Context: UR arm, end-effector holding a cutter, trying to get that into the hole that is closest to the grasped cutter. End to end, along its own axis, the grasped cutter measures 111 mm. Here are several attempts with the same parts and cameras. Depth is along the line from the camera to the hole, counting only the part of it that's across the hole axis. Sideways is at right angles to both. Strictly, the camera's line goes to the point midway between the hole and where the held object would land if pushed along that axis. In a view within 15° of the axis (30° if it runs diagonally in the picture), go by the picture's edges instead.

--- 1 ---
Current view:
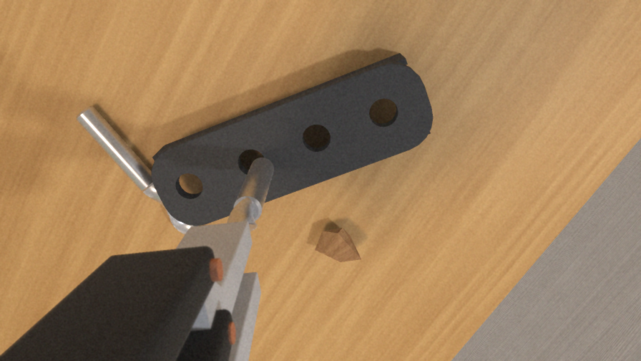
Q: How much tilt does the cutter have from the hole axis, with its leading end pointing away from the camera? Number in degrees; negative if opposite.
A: 0
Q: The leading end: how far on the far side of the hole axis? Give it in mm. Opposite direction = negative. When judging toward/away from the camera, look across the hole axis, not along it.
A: -3.0

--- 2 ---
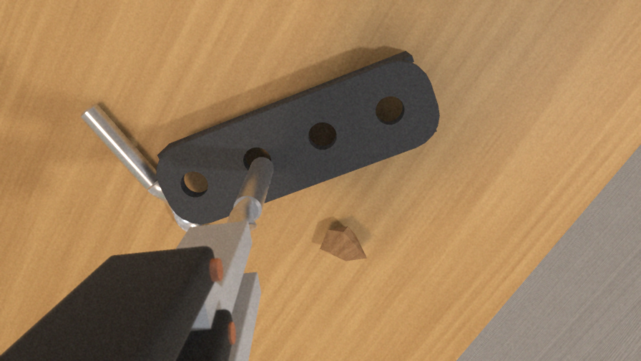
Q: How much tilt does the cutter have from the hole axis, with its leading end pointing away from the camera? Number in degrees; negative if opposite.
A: 0

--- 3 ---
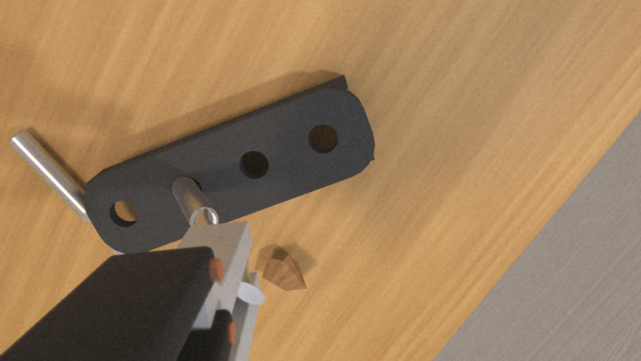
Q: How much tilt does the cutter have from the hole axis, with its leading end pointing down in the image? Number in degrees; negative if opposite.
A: 4
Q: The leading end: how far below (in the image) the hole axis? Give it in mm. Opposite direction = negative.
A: -2.1

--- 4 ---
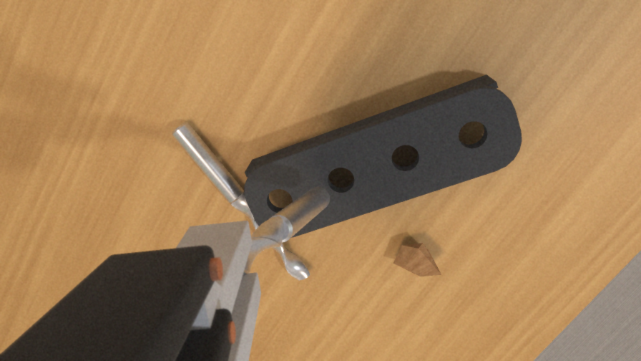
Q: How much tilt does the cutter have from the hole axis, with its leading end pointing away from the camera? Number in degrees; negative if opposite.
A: 6
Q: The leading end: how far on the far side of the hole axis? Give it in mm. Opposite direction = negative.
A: 1.8

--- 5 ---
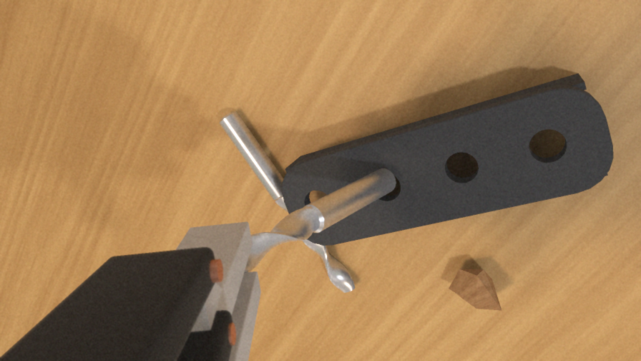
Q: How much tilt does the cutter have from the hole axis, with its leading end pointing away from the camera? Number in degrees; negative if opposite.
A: -10
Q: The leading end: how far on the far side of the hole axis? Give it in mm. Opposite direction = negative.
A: -4.8

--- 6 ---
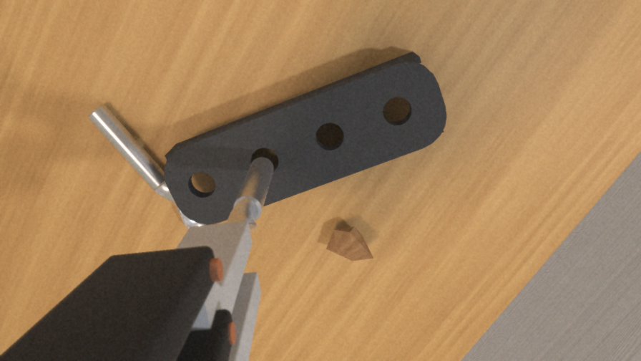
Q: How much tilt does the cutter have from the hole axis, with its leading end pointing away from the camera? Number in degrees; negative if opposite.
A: 0
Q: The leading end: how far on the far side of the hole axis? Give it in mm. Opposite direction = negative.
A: 0.0

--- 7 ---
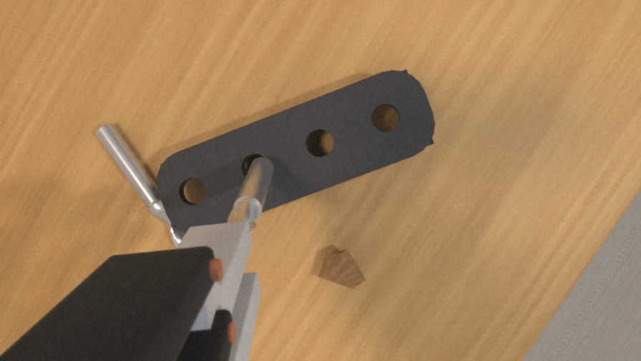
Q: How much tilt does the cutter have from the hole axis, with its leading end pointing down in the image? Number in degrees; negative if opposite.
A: -18
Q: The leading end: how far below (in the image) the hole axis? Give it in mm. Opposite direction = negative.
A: -0.2

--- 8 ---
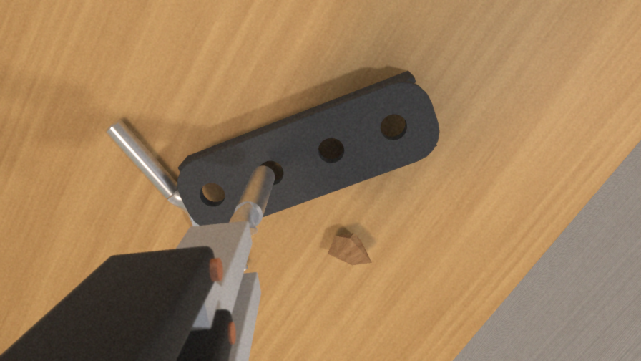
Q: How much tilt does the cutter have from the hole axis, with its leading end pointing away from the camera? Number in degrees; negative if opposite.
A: 2
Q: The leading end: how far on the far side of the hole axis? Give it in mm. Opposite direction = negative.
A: -7.0
